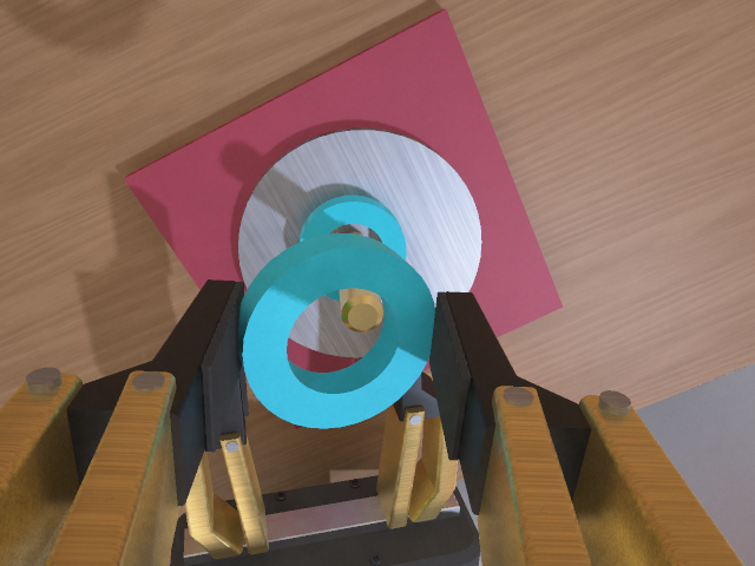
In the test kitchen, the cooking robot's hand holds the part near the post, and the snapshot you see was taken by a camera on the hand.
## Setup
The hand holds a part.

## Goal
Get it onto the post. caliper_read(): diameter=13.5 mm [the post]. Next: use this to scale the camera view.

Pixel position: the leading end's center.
(332, 323)

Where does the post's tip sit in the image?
(362, 316)

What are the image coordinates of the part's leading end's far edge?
(341, 401)

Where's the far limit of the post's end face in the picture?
(364, 329)

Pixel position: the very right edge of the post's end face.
(377, 315)

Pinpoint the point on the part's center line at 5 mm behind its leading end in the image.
(338, 333)

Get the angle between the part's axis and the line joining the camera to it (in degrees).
32

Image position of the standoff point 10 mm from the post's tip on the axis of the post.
(365, 332)

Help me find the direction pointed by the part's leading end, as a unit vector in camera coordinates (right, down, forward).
[-0.35, -0.38, 0.85]

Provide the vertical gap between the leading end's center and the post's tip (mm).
50

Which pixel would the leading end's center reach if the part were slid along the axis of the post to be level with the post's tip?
(327, 243)

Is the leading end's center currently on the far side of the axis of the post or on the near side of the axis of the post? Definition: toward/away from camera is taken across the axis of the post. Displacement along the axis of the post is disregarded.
Near side

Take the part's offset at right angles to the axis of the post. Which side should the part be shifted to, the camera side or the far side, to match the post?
The far side, 26 mm.

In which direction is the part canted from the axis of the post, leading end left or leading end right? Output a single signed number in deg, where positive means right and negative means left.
-15

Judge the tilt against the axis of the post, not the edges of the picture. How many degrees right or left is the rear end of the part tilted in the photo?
15° right.
